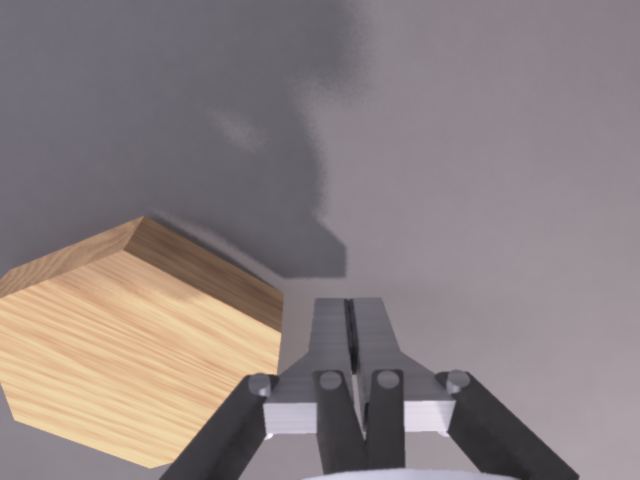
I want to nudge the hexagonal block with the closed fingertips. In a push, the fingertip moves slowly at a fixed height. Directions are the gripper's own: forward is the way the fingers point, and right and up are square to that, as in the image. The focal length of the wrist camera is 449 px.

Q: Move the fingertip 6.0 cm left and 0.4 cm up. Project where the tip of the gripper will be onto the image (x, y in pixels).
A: [125, 302]

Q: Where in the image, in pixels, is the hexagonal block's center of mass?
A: [147, 357]

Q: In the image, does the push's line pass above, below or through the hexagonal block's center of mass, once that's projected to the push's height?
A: Above it

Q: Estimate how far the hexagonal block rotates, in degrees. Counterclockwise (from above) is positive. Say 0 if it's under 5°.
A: 34

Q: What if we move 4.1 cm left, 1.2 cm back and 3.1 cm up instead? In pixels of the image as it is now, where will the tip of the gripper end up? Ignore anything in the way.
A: [165, 249]

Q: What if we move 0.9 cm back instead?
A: [350, 336]
